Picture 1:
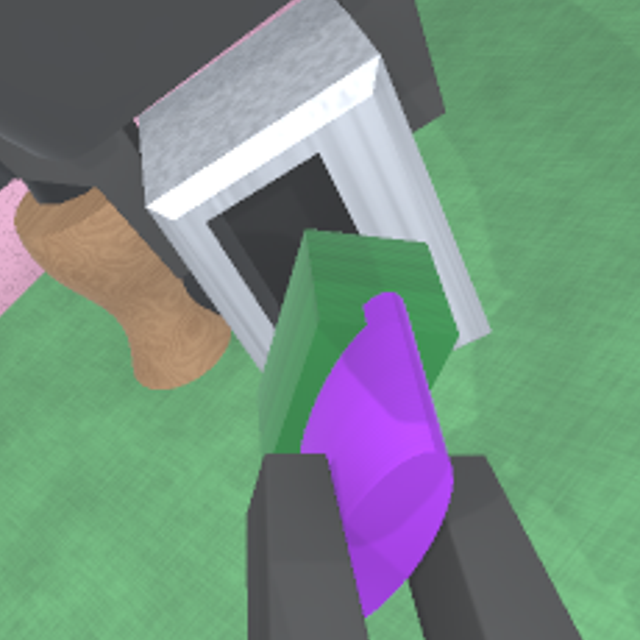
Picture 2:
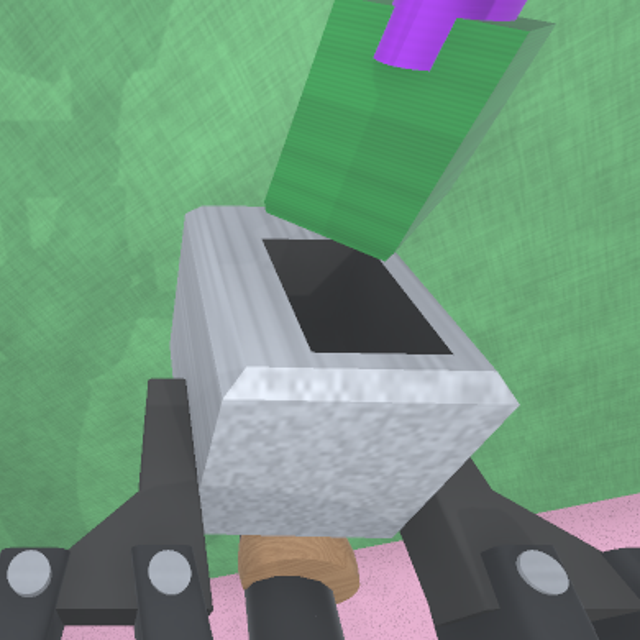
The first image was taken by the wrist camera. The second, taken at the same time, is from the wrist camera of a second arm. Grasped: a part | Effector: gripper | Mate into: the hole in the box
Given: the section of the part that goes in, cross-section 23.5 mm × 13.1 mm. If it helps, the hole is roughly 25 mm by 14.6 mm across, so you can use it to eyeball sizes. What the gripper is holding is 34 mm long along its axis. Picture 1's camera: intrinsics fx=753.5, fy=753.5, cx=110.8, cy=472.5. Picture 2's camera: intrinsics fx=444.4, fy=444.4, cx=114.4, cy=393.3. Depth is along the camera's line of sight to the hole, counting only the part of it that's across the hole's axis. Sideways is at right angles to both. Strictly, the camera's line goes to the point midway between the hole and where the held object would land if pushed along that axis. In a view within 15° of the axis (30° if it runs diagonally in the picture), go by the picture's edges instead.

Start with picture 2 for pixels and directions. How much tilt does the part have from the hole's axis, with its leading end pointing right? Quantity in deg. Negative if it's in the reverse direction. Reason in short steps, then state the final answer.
Leading end at [359, 206]
10 mm back along its center line: [411, 103]
If it were straight, that would be at [400, 102]
The difference has a component of 11.0 px right
At about 11.45 px/mm, that's 11.0 / 11.45 = 1.0 mm
Its back end leans asin(1.0 / 10) = 6° that way, so its leading end points left
=> -6
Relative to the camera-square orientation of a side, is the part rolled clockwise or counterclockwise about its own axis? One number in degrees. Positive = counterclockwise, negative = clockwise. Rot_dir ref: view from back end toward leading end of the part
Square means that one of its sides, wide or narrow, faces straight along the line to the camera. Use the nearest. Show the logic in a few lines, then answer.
Across its leading end, its midline runs from [308, 187] to [416, 227]
Square to the camera, that would run from [305, 189] to [417, 224]
So it's rolled about 10° clockwise
=> -10
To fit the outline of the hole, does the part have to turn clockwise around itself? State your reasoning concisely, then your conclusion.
Across its leading end, its midline runs from [308, 187] to [416, 227]
Matched to the hole, that would run from [306, 199] to [412, 212]
So it's rolled about 39° clockwise
=> no
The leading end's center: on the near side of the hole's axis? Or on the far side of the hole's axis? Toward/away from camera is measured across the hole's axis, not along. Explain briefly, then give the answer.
Picture 2: leading end at [359, 206], hole at [342, 287]
Picture 1: leading end at [332, 318], hole at [305, 267]
Let g be the gap along the axis, d the offset away from picture 2's camera, and s the offset to the right in picture 2
s ≈ -1.6 mm
In picture 2 it looks 8.8 mm out along the axis: 0.88 g + 0.47 d + 0.01 s = 8.8
In picture 1 it looks 6.8 mm out along the axis: 0.55 g + 0.78 d - 0.29 s = 6.8
Solving: g = 9.1 mm, d = 1.7 mm
=> far side
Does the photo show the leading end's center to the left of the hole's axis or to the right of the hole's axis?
left
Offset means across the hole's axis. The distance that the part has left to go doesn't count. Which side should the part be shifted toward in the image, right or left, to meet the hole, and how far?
Right, 1.6 mm
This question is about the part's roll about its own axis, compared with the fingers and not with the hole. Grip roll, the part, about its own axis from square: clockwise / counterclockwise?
clockwise
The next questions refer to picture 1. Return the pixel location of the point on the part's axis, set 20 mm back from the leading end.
[354, 439]
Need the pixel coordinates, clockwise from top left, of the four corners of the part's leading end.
[305, 229], [420, 241], [354, 393], [259, 382]
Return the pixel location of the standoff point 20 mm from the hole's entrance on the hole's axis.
[340, 365]
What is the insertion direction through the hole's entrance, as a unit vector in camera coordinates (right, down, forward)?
[-0.01, -0.72, 0.70]
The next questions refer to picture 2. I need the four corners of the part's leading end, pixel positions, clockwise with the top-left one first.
[265, 212], [341, 167], [439, 200], [385, 261]
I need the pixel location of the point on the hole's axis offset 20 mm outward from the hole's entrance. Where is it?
[423, 96]
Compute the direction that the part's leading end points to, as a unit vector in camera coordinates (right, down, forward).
[-0.11, 0.69, 0.72]
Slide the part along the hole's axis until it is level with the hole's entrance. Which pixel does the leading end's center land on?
[331, 277]
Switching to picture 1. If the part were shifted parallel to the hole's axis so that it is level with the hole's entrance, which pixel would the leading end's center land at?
[317, 278]
